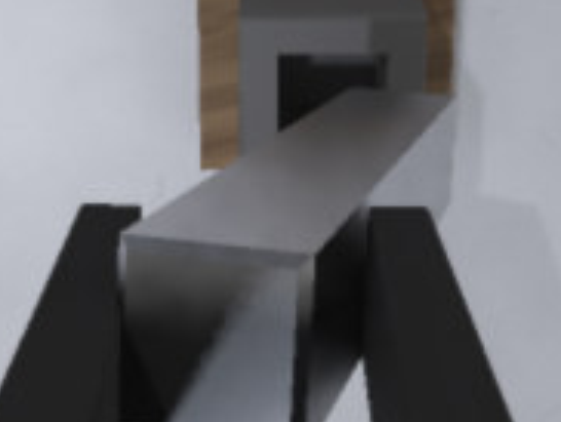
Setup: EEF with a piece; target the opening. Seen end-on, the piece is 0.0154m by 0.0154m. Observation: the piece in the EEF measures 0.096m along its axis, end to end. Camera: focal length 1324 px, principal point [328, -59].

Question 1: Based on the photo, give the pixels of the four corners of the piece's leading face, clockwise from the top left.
[359, 93], [450, 101], [445, 193], [354, 184]
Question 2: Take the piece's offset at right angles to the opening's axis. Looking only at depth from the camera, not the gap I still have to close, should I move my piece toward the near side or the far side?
Toward the near side.
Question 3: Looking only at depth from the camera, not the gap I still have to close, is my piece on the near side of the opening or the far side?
It's on the far side.
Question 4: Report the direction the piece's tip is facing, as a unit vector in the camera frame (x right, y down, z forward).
[0.21, -0.01, 0.98]
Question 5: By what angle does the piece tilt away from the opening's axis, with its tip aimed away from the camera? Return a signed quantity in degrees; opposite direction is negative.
17
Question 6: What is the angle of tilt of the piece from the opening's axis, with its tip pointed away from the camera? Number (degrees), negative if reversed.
17
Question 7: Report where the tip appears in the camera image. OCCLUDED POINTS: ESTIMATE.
[401, 143]
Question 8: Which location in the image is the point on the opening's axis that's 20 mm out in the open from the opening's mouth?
[338, 160]
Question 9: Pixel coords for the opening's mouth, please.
[332, 105]
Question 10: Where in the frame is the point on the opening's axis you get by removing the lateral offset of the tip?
[336, 140]
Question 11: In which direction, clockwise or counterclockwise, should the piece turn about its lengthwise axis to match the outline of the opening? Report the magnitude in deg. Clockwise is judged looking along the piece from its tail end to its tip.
1 degree counterclockwise
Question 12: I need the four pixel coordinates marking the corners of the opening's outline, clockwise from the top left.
[277, 54], [387, 53], [385, 155], [277, 155]
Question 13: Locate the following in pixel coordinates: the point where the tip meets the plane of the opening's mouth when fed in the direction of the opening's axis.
[393, 108]
